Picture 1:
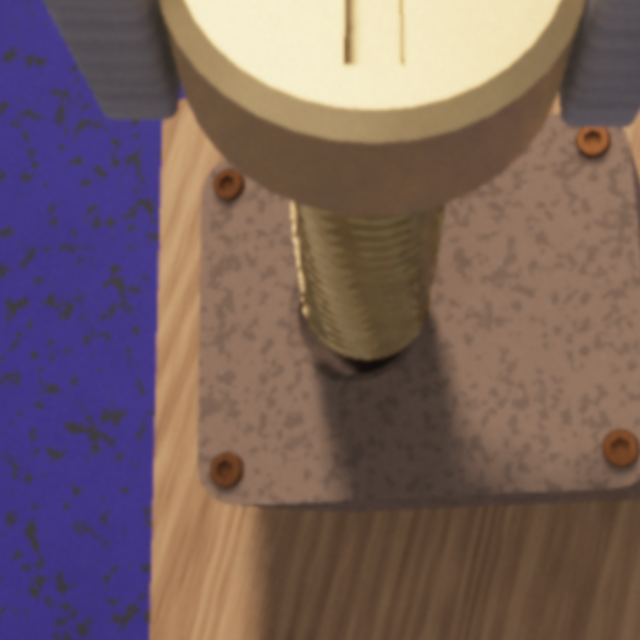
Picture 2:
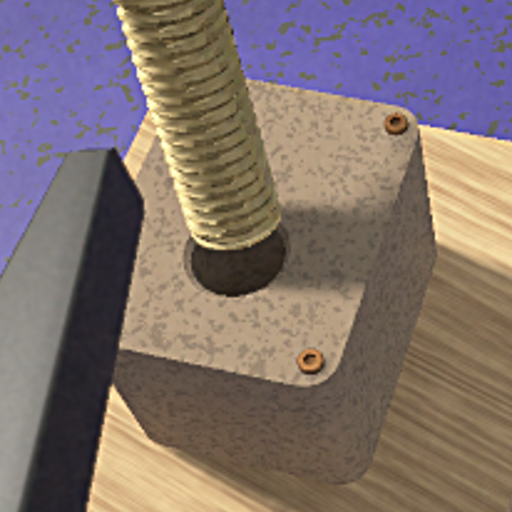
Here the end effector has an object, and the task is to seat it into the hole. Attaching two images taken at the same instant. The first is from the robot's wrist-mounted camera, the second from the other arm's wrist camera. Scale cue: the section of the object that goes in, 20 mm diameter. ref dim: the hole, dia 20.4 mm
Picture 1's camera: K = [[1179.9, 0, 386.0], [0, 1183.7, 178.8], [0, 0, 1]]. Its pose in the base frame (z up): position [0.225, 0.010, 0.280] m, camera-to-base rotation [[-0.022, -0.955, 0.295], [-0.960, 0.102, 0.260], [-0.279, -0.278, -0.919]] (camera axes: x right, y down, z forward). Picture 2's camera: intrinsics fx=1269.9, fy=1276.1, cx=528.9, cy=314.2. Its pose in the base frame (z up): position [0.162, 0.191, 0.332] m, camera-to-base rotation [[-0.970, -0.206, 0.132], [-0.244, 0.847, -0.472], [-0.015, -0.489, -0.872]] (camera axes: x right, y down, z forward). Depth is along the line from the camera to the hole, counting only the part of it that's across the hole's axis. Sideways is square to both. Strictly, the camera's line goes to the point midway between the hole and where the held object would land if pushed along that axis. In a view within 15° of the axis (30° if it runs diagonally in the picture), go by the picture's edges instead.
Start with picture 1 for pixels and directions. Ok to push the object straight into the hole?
Not yet. Tilt the object's rear end 17 degrees down in the image and 10 degrees farther from the camera, pivoting on its tip. Move the object 2.2 mm down in the image and 3.1 mm farther from the camera. Then guide it straight in.

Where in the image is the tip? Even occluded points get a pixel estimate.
(367, 300)

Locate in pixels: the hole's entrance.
(355, 309)

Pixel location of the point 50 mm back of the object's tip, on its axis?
(369, 152)

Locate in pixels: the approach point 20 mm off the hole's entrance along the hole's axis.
(313, 284)

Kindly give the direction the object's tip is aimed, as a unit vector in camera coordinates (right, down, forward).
[-0.02, 0.44, 0.90]

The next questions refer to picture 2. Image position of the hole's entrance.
(236, 252)

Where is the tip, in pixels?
(236, 223)

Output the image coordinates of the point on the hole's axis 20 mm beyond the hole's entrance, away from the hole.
(215, 199)

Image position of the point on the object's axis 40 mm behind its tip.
(186, 56)

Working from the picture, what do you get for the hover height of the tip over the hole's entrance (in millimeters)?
5.8 mm

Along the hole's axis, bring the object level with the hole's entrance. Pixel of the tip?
(242, 238)

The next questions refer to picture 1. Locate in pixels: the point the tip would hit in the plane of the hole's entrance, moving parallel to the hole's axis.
(377, 307)
